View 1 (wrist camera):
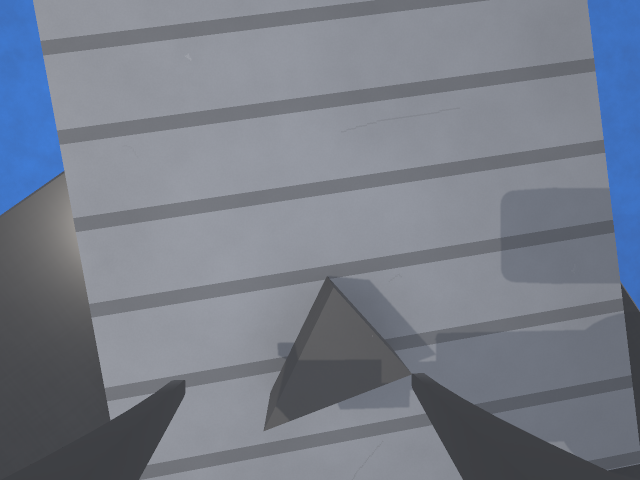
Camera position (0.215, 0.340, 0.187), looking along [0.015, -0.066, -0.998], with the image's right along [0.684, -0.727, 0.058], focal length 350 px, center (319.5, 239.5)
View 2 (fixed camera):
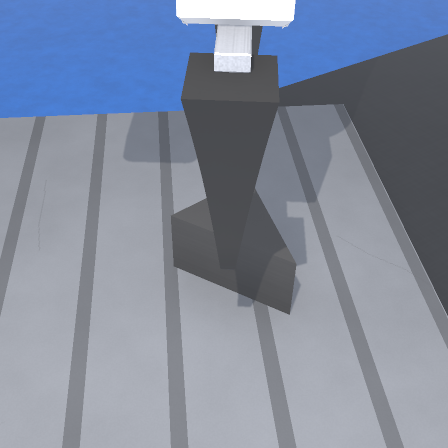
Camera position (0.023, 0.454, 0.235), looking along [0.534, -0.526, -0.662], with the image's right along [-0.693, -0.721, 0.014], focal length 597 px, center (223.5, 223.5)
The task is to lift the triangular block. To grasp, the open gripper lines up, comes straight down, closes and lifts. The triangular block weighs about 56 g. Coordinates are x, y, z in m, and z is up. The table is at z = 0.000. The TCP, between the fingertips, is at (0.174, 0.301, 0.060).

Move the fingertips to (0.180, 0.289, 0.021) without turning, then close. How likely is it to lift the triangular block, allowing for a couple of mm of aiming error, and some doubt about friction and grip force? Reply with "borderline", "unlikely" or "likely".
borderline

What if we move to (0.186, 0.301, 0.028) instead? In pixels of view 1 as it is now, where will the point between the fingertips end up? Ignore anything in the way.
(318, 332)

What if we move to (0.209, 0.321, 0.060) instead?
(326, 275)

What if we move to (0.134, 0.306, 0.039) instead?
(225, 421)

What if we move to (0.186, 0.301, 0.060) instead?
(323, 358)

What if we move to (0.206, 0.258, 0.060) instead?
(440, 394)

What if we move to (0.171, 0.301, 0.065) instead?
(294, 394)
